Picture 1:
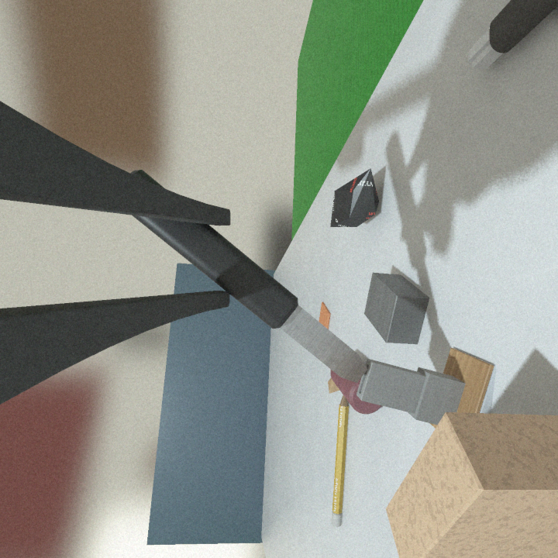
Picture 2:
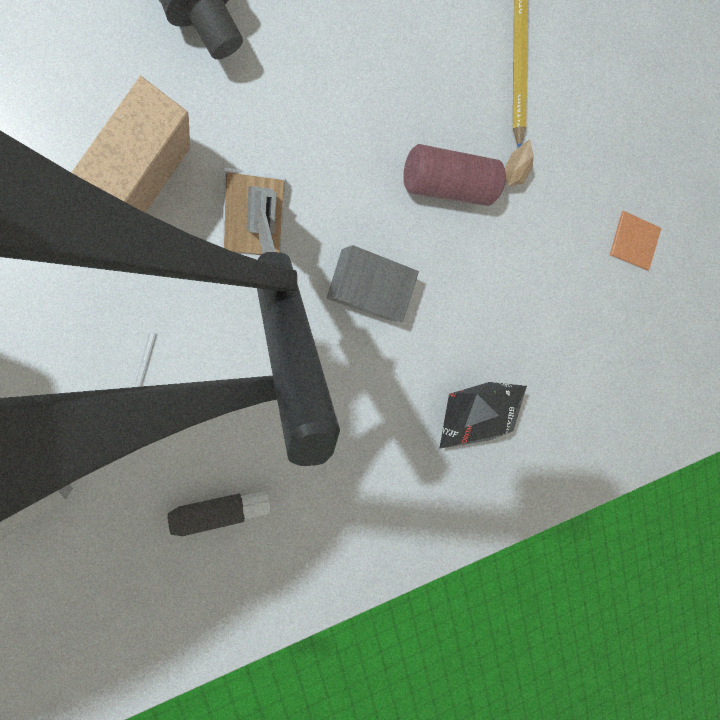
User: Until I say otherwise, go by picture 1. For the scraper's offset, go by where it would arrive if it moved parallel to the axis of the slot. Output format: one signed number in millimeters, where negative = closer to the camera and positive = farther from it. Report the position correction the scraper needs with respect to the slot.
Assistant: 4
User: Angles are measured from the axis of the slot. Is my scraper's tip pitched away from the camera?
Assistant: Yes.
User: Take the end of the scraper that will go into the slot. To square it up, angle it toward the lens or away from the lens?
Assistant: Toward the lens
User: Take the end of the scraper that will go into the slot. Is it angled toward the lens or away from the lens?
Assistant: Away from the lens
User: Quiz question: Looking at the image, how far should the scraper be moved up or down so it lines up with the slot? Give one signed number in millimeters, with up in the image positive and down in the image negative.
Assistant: -1 mm
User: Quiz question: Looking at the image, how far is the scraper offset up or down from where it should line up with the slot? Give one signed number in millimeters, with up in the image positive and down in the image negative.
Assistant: +1 mm
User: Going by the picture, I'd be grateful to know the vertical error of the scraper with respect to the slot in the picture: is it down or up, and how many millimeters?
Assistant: Up, 1 mm
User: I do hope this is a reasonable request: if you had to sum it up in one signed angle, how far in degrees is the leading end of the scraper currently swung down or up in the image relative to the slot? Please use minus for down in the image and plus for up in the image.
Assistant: -23.2°
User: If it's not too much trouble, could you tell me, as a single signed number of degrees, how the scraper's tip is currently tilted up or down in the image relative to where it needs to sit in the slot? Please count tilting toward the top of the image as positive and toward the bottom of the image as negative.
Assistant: -23.2°
